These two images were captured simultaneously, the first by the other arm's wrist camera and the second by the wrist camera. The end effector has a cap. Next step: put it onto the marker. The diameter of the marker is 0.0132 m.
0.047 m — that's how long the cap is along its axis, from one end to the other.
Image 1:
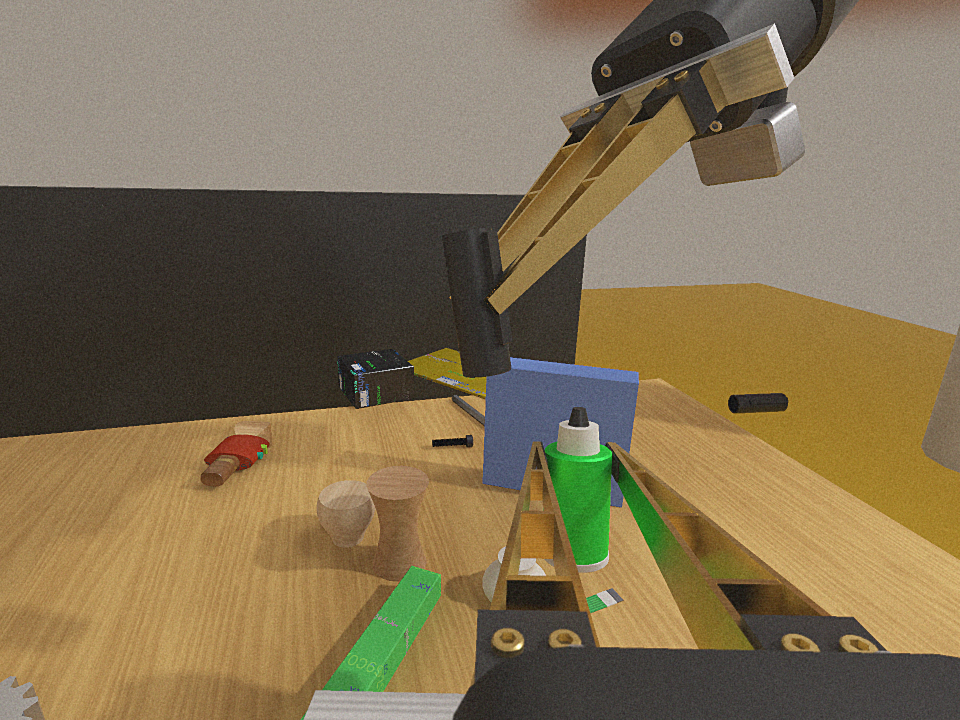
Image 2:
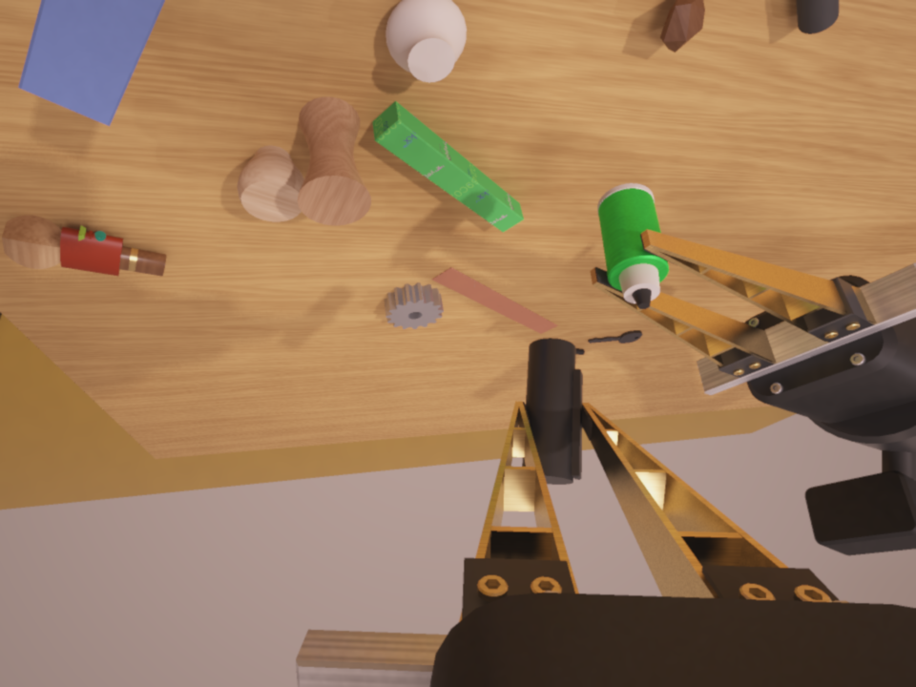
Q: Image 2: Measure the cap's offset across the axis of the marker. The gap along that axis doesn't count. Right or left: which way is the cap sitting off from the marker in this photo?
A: left
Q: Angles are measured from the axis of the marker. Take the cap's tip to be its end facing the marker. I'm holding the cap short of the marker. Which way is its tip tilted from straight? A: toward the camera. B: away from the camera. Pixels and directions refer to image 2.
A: A
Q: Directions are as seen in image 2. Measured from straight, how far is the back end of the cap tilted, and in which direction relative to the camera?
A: 6°, away from the camera
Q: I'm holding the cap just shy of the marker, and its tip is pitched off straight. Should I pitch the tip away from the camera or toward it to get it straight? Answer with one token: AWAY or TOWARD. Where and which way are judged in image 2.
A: AWAY
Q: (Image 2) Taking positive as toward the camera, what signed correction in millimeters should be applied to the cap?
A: +6.4 mm
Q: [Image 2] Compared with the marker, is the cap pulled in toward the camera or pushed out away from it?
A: Pushed out
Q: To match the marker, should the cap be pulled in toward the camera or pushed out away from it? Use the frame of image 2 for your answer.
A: Pulled in
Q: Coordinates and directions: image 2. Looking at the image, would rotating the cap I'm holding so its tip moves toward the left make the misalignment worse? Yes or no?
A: No
